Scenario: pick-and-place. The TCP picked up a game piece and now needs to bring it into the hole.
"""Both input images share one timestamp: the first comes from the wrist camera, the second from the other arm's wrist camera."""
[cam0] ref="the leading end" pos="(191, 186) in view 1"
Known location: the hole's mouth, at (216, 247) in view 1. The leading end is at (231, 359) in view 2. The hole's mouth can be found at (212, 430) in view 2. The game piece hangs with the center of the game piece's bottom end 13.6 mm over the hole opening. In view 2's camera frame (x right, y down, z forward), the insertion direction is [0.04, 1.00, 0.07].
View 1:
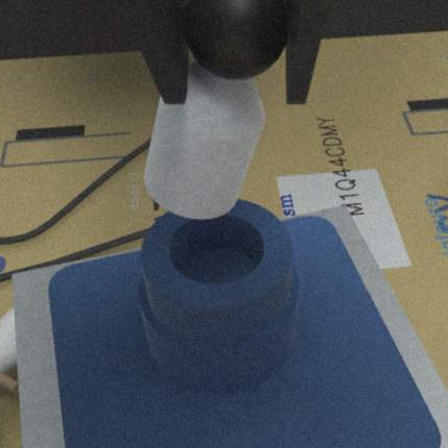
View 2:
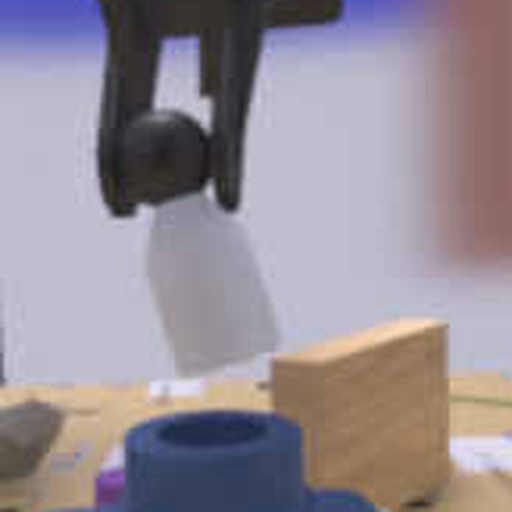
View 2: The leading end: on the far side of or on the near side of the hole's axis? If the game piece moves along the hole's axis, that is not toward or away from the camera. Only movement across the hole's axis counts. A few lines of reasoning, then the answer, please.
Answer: View 2: leading end at (231, 359), hole at (212, 430)
View 1: leading end at (191, 186), hole at (216, 247)
Let g be the gap along the axis, d the offset away from view 2's camera, and s the offset to the right in view 2
s ≈ 3.8 mm
In view 2 it looks 11.8 mm out along the axis: 0.96 g + 0.27 d = 11.8
In view 1 it looks 12.5 mm out along the axis: 0.68 g - 0.73 d - 0.06 s = 12.5
Solving: g = 13.6 mm, d = -4.7 mm
Answer: Near side

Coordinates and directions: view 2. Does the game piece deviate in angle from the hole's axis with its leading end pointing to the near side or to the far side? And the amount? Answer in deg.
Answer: Near side, 3 degrees

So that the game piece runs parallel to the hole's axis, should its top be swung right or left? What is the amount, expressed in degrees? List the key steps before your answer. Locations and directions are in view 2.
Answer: Leading end at (231, 359)
30 mm back along its center line: (176, 191)
If it were straight, that would be at (224, 182)
The difference has a component of 48.3 px left
At about 5.92 px/mm, that's 48.3 / 5.92 = 8.2 mm
Its top leans asin(8.2 / 30) = 16° that way, so its leading end points right
Answer: Right, 16 degrees

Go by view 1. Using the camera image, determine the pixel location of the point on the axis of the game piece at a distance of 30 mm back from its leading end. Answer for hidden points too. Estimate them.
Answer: (228, 55)

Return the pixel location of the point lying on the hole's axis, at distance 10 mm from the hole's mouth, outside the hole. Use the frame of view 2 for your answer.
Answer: (210, 375)

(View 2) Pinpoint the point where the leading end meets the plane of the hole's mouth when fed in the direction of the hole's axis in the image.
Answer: (234, 437)

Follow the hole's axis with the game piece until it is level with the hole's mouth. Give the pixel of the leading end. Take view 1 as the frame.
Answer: (196, 233)

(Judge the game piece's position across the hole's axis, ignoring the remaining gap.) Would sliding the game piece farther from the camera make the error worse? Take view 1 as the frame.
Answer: Yes

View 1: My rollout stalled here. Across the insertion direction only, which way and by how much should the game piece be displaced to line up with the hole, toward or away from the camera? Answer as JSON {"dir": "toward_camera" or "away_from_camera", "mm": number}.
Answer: {"dir": "toward_camera", "mm": 4.5}
